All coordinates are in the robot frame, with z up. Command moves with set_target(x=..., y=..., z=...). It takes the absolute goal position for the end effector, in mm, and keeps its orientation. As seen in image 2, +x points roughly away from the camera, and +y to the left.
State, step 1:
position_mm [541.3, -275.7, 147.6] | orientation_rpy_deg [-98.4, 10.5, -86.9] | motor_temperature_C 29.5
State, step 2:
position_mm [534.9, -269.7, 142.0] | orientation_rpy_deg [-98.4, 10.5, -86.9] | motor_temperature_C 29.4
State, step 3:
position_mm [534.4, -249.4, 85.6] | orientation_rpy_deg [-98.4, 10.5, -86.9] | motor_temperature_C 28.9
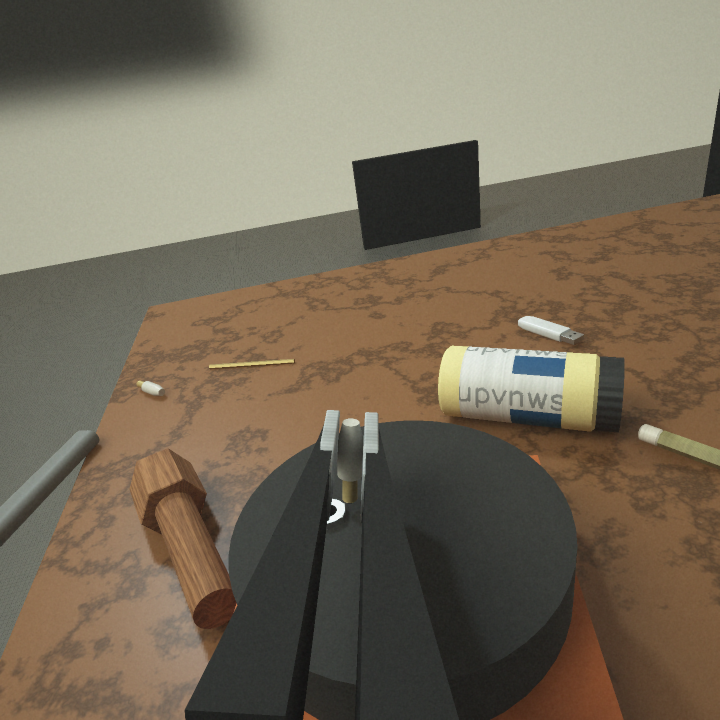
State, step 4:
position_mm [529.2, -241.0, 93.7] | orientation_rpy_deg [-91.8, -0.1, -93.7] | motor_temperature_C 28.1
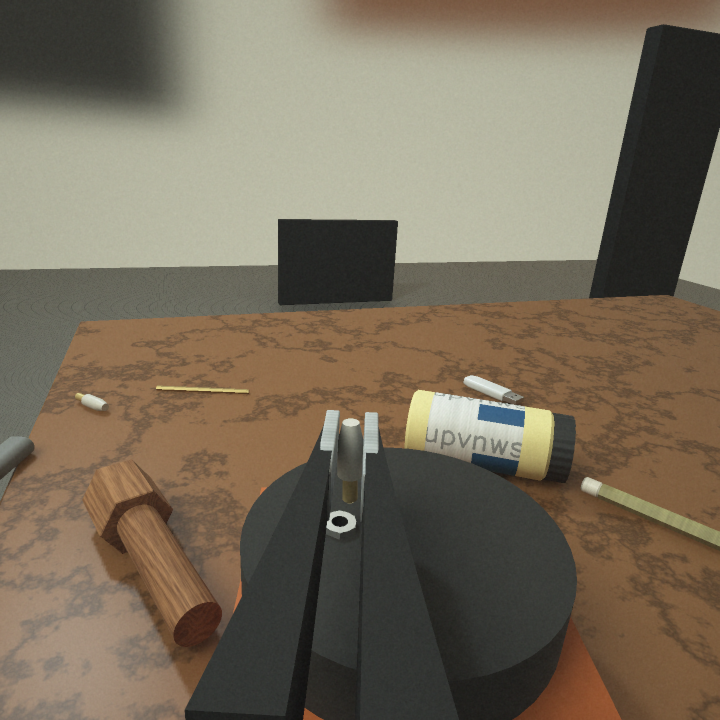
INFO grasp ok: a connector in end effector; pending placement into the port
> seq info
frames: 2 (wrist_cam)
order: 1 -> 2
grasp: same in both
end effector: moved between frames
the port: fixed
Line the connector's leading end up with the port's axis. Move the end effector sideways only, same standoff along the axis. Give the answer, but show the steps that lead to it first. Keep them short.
Now at [529.2, -241.0, 93.7]
Move by [-1.1, 3.3, 0.0]
x: 529.2 - 1.1 = 528.1
y: -241.0 + 3.3 = -237.7
z: 93.7 + 0.0 = 93.7
Final answer: set_target(x=528.1, y=-237.7, z=93.7)
